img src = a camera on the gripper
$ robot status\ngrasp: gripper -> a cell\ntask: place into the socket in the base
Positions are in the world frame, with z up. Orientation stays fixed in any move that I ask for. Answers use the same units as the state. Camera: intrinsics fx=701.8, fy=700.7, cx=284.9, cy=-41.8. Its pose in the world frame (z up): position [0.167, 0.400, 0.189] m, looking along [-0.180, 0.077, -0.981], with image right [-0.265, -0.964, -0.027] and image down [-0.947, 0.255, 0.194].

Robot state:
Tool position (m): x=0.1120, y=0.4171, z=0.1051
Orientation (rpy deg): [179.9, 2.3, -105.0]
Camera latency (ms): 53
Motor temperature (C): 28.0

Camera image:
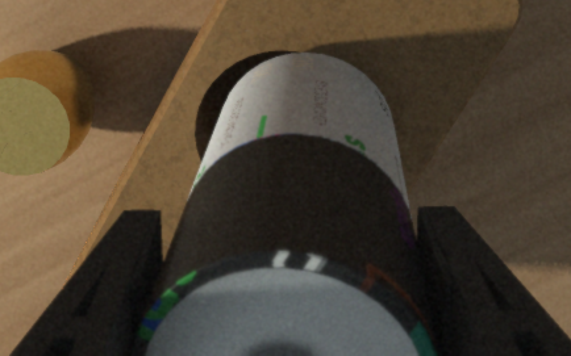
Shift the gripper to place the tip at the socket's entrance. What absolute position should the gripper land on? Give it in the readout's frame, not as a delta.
x=0.1115, y=0.4219, z=0.1013
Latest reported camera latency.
53 ms
